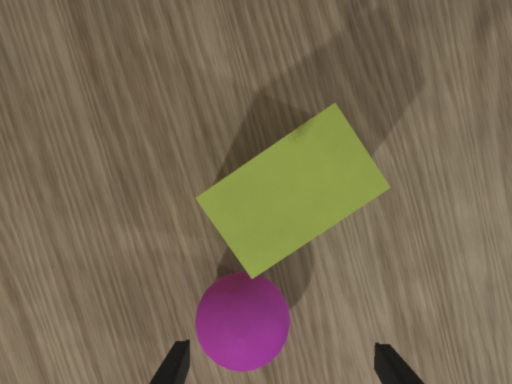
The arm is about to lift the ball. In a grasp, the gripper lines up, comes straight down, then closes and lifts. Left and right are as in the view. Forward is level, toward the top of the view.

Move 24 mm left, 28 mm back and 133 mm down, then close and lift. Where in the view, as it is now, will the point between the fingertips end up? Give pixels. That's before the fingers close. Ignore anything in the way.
(238, 297)

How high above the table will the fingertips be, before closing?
49 mm

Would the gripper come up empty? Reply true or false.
true
